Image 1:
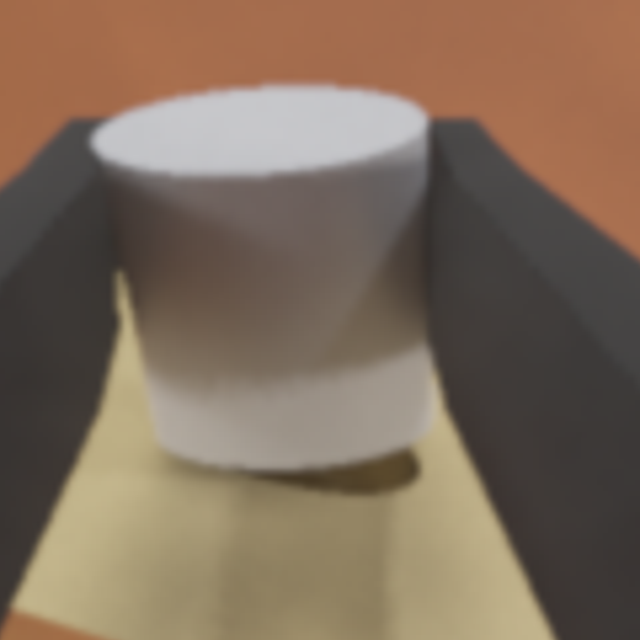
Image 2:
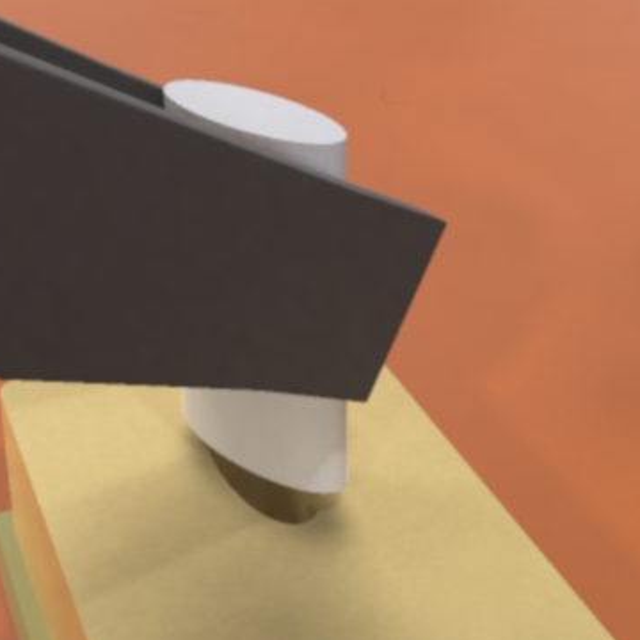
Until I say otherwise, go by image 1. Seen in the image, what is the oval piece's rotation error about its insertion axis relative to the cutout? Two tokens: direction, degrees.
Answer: anticlockwise 20

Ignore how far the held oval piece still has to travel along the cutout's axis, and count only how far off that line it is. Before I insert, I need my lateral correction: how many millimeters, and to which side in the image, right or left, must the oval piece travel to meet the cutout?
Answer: 1 mm, left

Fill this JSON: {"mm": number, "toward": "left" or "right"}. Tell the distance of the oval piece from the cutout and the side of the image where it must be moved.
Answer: {"mm": 1, "toward": "left"}

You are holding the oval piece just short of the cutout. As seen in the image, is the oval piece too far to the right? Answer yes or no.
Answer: Yes

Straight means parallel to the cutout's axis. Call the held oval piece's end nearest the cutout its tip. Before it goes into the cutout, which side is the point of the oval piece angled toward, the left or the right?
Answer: It's angled toward the right.

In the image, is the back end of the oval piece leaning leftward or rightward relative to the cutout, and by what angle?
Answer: Leftward, 3°

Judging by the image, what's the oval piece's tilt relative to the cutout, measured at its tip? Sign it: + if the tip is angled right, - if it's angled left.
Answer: 3°
